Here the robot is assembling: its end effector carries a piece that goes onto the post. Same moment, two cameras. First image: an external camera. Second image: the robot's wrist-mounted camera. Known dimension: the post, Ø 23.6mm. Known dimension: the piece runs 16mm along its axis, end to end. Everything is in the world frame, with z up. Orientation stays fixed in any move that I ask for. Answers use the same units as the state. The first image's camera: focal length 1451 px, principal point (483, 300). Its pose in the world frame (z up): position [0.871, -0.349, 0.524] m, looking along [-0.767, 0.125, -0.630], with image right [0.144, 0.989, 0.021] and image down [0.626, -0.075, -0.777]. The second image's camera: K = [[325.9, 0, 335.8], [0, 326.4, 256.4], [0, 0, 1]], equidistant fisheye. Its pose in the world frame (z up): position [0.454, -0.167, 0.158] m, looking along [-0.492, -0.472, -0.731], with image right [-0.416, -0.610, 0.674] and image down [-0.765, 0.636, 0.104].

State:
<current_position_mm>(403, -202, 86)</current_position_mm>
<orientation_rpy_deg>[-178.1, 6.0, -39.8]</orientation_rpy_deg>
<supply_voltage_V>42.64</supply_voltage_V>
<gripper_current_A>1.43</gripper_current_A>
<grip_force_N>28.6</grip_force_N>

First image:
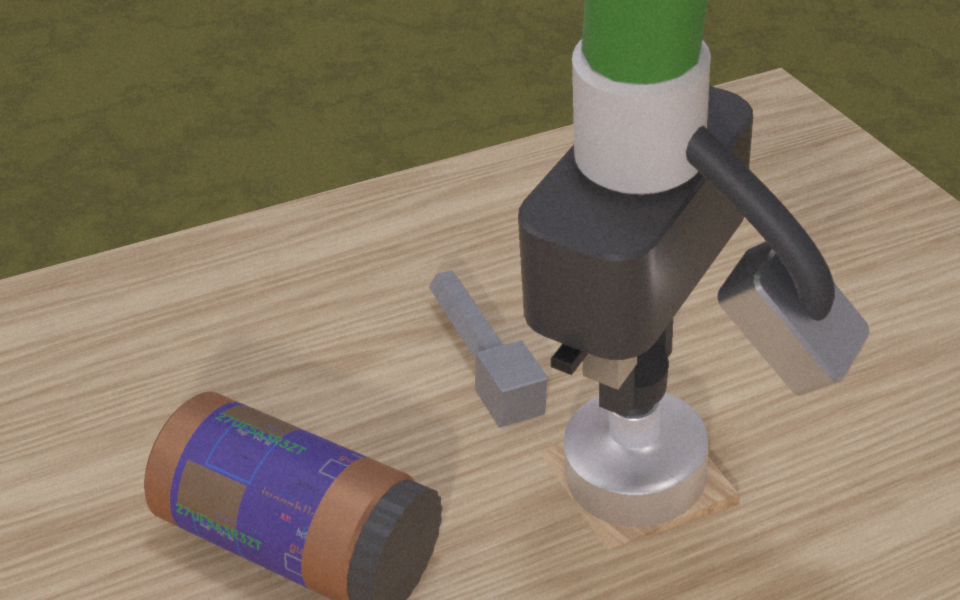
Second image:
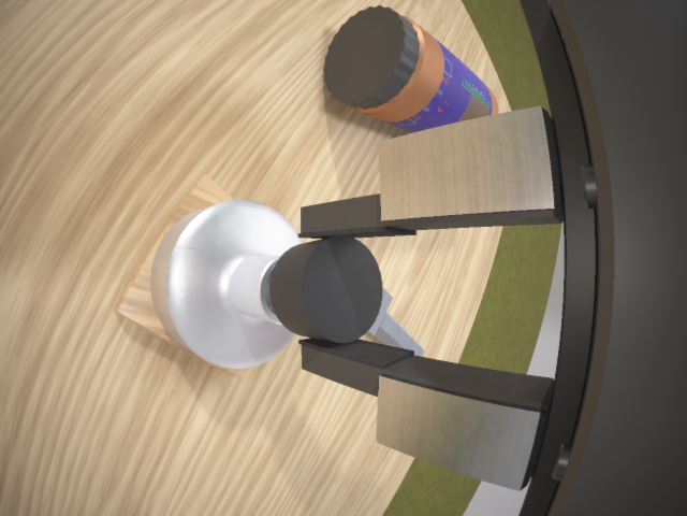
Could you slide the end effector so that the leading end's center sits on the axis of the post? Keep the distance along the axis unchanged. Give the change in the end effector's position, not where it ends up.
(-2, -1, 0)
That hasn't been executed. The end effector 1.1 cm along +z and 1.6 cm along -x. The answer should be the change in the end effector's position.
(-16, 0, 11)
